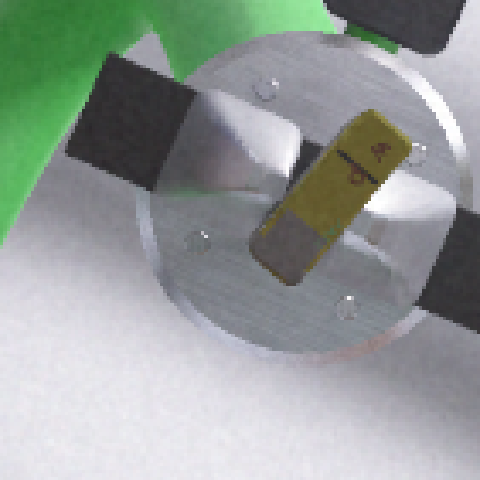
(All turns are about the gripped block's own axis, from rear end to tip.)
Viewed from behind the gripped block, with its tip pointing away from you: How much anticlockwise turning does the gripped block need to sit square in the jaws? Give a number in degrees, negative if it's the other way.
-17
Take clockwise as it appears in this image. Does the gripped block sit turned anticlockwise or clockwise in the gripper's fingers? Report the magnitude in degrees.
Clockwise, 17 degrees
